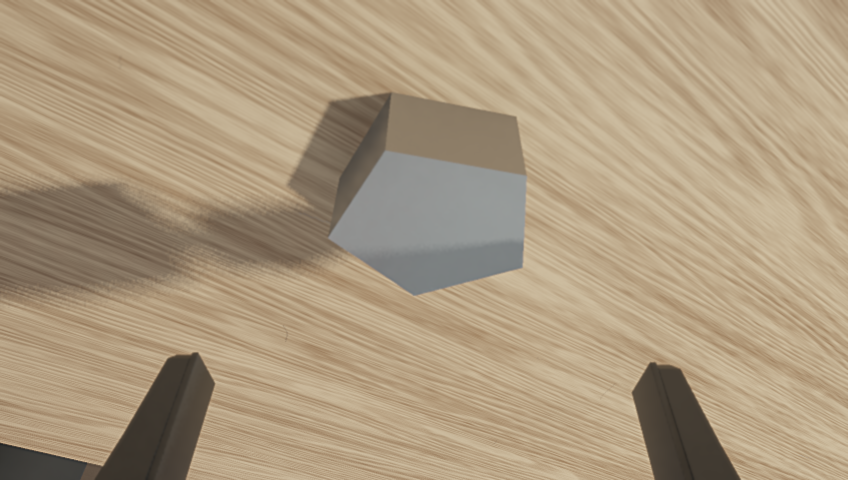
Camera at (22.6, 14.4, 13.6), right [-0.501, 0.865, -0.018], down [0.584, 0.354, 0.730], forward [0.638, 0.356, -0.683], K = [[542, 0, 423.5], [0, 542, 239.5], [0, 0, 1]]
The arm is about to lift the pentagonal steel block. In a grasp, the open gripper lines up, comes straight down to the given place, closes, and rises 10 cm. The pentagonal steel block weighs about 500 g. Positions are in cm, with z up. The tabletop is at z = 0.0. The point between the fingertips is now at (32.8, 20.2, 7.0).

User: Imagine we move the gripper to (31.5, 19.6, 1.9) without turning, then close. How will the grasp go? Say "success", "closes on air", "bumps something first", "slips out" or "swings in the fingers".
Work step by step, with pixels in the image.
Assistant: Open fingertips: (252, 186) and (615, 193)
Their height above the table: 1.9 cm
Way in: clear.
The fingers overlap it by 0.8 cm from their tips.
Width at the pads: 5.3 cm
Once gripped, the pads press on it about 20° from head-on.
Weight: about 500 g
Center of mass: (435, 199), 0.9 cm horizontally from the middle of where it's gripped
The pads can hold that.
Answer: success

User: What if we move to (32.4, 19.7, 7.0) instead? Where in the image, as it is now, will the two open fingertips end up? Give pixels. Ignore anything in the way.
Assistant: (194, 355) and (640, 364)

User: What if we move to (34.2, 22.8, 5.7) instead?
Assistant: (299, 372) and (657, 380)
